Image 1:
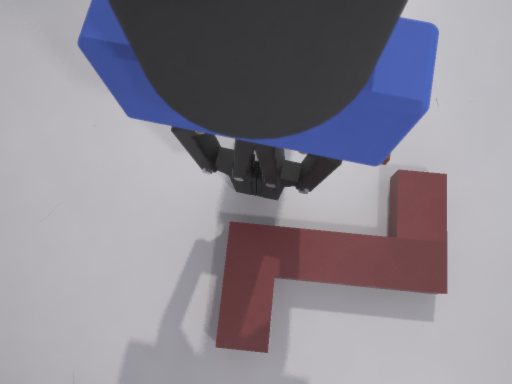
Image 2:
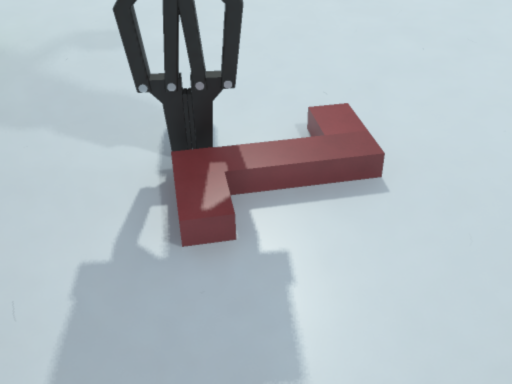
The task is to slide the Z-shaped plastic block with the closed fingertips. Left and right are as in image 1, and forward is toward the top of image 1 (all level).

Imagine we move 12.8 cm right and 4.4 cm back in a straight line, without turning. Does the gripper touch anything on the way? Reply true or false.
true
